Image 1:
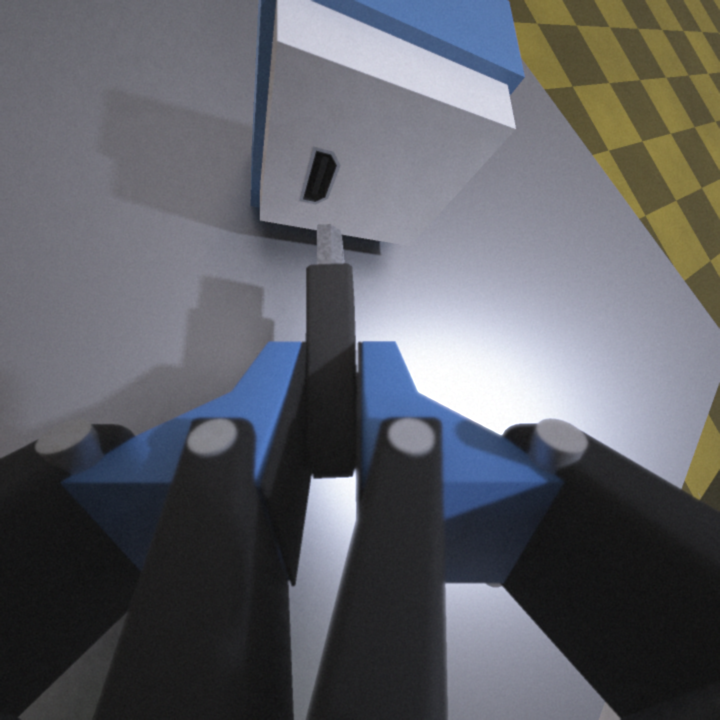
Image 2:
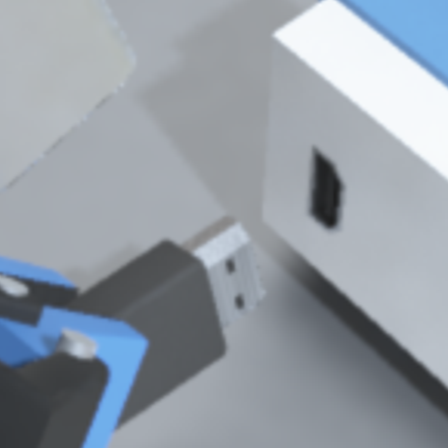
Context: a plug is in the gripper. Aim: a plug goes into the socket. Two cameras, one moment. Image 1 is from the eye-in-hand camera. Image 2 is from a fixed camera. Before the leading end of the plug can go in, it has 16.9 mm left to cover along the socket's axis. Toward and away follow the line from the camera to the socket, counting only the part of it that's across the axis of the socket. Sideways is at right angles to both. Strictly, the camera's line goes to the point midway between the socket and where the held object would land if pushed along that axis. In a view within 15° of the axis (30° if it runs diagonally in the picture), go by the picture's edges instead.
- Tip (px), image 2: [248, 261]
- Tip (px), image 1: [332, 245]
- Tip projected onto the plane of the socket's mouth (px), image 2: [336, 197]
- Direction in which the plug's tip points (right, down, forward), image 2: [0.82, -0.41, 0.40]
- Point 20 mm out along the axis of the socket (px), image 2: [221, 270]
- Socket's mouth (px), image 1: [319, 179]
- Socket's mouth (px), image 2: [326, 194]
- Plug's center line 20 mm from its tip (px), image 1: [333, 334]
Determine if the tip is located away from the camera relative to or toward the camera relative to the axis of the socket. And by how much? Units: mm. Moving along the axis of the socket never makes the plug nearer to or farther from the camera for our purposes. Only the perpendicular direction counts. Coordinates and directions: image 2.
Toward, 2.0 mm
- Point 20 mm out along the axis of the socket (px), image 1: [322, 260]
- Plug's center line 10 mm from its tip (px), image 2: [192, 298]
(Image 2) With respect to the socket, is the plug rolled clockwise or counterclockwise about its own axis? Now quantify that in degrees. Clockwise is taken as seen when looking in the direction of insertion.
Counterclockwise, 21.1°
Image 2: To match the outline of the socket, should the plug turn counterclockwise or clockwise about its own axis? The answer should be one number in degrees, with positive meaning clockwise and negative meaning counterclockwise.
21.1
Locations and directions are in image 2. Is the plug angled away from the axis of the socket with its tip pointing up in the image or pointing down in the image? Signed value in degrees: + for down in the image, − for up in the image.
2.0
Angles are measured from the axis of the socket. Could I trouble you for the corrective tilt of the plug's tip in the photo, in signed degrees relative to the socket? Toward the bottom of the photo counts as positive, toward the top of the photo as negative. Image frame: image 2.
-2.0°
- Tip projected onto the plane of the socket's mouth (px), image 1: [329, 177]
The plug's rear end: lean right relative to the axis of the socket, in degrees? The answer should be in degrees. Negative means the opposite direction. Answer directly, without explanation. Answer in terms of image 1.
-1.2
